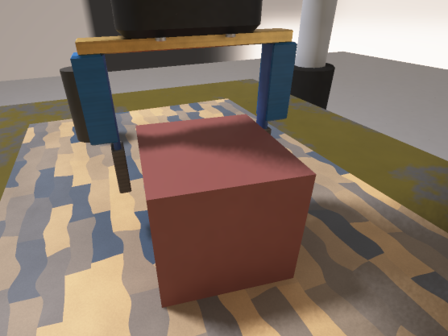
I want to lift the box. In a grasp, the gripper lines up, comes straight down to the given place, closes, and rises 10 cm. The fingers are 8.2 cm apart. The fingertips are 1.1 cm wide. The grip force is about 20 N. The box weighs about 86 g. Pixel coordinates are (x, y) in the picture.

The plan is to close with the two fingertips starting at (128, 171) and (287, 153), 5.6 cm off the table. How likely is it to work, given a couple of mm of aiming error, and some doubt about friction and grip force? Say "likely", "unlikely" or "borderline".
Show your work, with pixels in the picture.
Way in: clear.
The fingers overlap it by 0.8 cm from their tips.
Width at the pads: 6.9 cm
Once gripped, the pads press on it head-on.
Weight: about 86 g
Center of mass: (209, 197), 0.3 cm horizontally from the middle of where it's gripped
The pads can hold that.
Answer: likely
